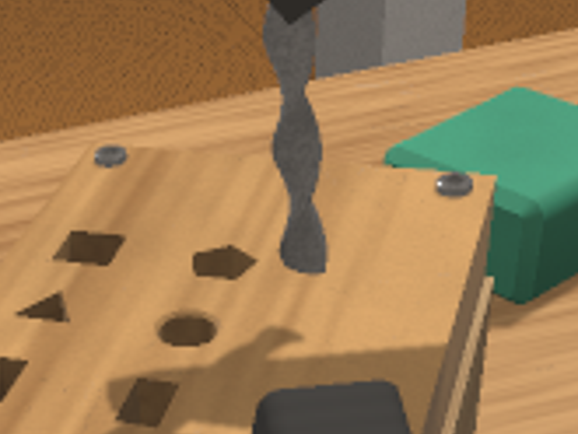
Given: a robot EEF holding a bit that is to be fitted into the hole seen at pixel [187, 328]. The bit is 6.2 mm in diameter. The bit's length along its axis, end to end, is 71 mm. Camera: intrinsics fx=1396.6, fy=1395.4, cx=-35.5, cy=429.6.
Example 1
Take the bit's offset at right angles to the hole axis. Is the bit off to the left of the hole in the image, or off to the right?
It's off to the right.
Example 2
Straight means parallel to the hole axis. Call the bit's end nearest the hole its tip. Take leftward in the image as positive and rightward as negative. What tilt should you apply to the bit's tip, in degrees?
4°
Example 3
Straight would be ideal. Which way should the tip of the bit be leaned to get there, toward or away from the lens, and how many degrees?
Toward the lens, 5°
